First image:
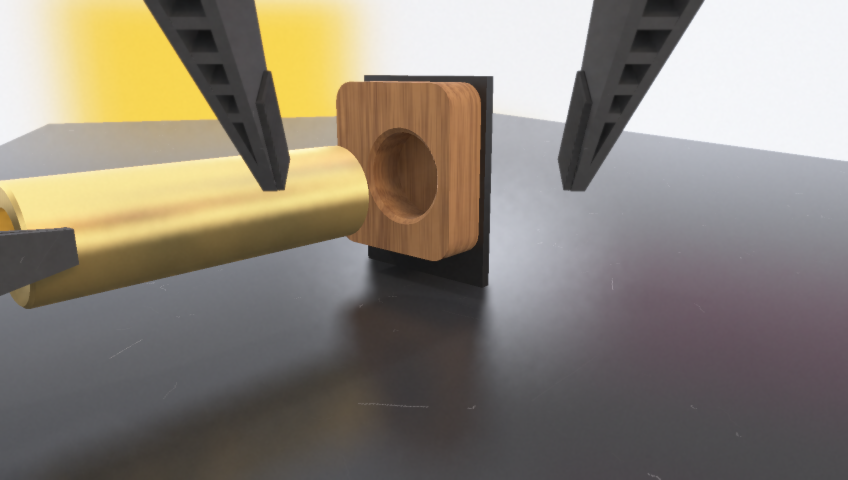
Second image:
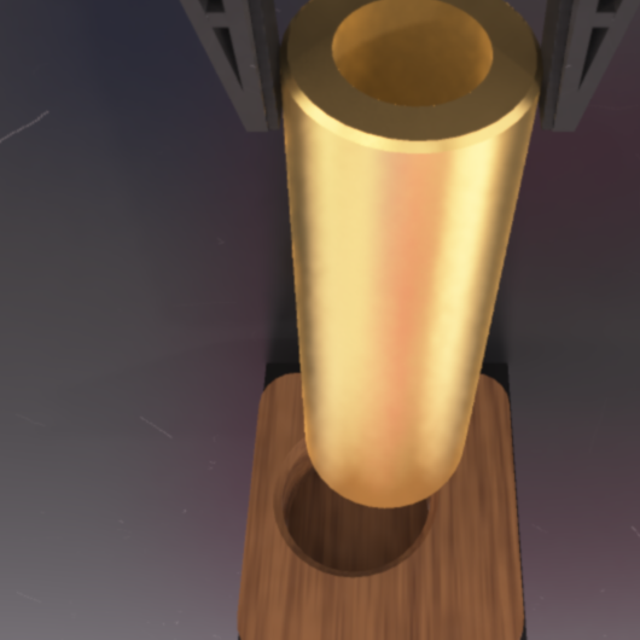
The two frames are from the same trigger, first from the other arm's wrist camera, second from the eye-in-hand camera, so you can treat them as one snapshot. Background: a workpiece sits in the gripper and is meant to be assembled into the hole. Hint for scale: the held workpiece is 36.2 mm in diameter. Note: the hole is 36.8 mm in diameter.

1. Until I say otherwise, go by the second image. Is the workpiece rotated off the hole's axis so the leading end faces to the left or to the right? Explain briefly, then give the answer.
Leading end at [385, 430]
50 mm back along its center line: [394, 311]
If it were straight, that would be at [380, 311]
The difference has a component of 13.6 px to the right
At about 5.33 px/mm, that's 13.6 / 5.33 = 2.6 mm
Its back end leans asin(2.6 / 50) = 3° that way, so its leading end points to the left
=> left
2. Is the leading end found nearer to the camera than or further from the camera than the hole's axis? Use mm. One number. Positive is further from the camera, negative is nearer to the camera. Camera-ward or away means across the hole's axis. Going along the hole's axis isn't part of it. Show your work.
The second image: leading end at [385, 430], hole at [355, 493]
The first image: leading end at [338, 191], hole at [400, 176]
Let g be the gap along the axis, d the offset away from the second image's camera, and s the offset to the right in the second image
s ≈ 8.1 mm
In the second image it looks 12.8 mm out along the axis: 0.39 g + 0.92 d - 0.04 s = 12.8
In the first image it looks 25.4 mm out along the axis: 0.69 g + 0.1 d + 0.71 s = 25.4
Solving: g = 28.1 mm, d = 2.3 mm
=> 2.3
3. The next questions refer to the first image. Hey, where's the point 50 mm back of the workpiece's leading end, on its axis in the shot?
[225, 210]
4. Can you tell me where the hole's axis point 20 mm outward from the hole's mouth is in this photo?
[366, 182]
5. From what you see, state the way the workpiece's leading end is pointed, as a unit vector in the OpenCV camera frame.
[0.70, -0.18, 0.69]
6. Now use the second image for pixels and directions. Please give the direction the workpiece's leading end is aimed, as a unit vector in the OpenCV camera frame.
[-0.05, 0.62, 0.78]
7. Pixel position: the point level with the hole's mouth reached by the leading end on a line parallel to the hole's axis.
[387, 480]
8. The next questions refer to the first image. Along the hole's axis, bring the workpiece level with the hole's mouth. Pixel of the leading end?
[387, 182]
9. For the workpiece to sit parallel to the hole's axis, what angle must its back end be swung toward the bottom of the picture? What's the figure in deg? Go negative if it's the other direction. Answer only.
1
